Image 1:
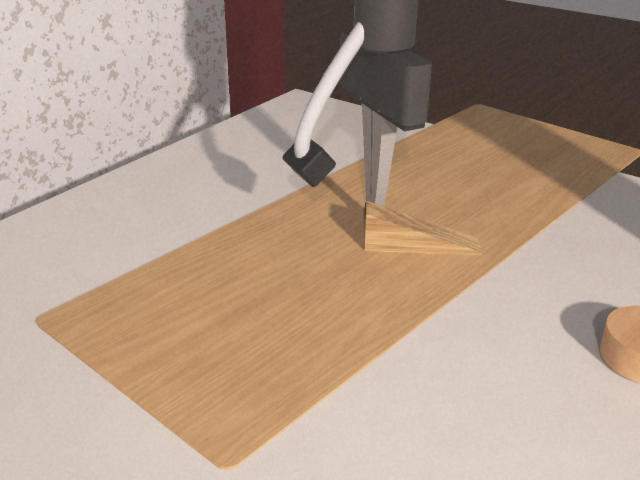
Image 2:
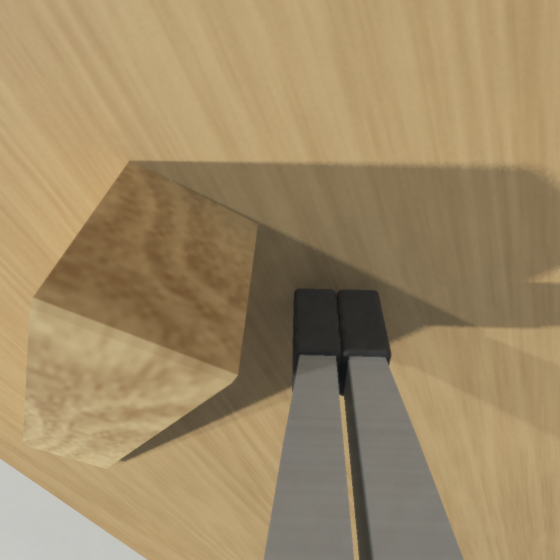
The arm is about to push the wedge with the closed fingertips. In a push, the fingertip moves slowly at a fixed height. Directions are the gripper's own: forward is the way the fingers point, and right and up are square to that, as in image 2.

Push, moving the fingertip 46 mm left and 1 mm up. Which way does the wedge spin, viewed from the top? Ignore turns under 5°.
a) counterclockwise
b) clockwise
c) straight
a

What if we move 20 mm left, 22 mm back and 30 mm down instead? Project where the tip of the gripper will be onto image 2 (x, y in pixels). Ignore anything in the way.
(241, 473)

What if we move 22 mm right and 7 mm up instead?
(440, 291)
